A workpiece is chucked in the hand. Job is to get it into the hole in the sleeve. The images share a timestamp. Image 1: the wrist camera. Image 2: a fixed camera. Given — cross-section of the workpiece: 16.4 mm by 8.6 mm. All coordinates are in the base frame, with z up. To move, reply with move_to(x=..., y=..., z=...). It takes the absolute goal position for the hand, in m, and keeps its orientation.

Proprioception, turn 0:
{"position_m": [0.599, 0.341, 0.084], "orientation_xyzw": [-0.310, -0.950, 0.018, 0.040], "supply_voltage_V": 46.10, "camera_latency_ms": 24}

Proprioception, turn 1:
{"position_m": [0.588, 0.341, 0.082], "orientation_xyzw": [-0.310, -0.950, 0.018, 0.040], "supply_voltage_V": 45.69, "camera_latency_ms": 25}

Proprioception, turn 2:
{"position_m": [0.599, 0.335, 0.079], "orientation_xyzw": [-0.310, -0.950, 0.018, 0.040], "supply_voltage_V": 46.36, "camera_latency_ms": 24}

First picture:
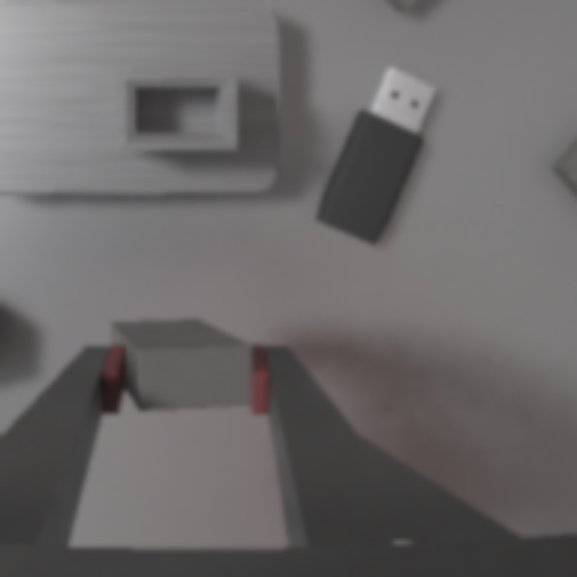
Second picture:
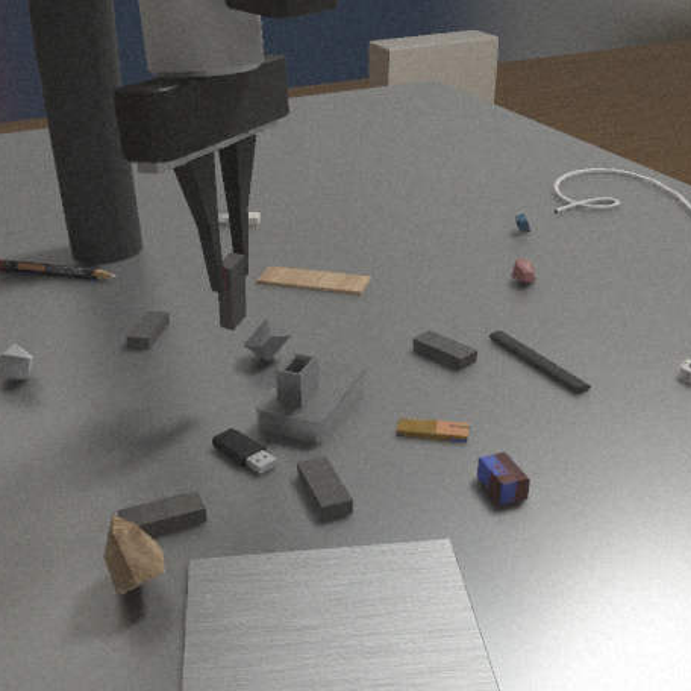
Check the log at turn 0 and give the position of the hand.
[0.599, 0.341, 0.084]
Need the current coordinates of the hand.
[0.599, 0.335, 0.079]
